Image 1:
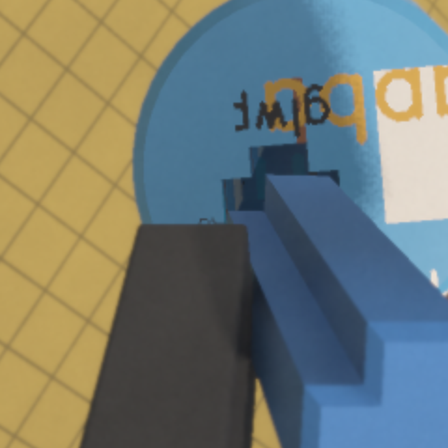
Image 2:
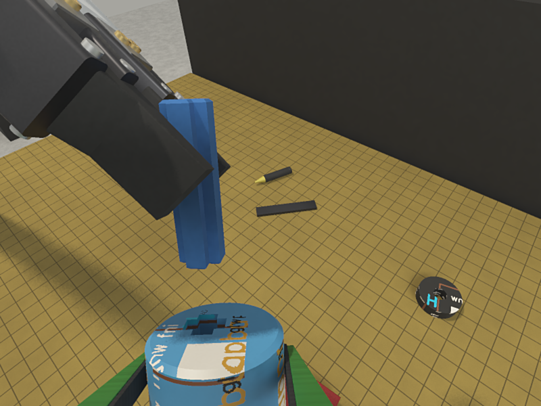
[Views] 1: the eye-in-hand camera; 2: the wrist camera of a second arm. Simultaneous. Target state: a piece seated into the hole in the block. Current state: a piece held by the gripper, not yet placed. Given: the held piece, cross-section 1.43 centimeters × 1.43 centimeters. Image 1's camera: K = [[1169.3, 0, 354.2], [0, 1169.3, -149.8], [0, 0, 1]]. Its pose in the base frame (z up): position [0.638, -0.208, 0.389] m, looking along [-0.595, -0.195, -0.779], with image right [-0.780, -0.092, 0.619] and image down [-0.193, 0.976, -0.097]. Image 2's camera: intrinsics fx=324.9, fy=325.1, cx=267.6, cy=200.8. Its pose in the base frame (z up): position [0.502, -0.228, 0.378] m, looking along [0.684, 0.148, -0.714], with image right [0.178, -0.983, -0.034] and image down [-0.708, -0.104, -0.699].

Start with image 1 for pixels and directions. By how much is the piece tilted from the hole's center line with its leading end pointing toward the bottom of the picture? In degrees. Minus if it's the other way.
+1

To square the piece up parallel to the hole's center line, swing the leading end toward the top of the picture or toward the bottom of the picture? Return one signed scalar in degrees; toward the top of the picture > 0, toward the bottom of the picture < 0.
+1

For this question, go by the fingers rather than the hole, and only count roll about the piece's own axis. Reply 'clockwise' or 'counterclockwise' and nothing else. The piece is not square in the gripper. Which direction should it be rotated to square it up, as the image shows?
counterclockwise

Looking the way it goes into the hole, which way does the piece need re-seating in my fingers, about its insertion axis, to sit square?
Counterclockwise

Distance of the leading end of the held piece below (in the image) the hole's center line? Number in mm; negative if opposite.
-1.5

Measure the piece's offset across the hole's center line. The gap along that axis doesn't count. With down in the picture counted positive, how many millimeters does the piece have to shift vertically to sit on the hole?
1.5 mm

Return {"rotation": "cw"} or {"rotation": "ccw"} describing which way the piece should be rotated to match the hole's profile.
{"rotation": "ccw"}

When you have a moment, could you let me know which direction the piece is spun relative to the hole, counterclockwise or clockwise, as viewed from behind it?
Clockwise

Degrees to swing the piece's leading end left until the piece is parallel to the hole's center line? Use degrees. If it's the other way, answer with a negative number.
-11

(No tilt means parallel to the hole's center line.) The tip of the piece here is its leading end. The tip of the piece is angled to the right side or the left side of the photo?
It is angled to the left side.
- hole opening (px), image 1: [282, 204]
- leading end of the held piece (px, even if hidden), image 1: [292, 242]
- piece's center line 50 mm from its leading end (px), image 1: [404, 424]
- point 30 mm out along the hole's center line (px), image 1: [264, 269]
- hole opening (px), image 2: [205, 323]
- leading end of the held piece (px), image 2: [203, 259]
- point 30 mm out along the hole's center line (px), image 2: [200, 244]
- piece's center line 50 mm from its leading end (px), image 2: [187, 111]
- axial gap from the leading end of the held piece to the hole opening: 25.0 mm
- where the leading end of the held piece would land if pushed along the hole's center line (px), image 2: [207, 327]
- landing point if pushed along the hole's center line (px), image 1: [302, 192]
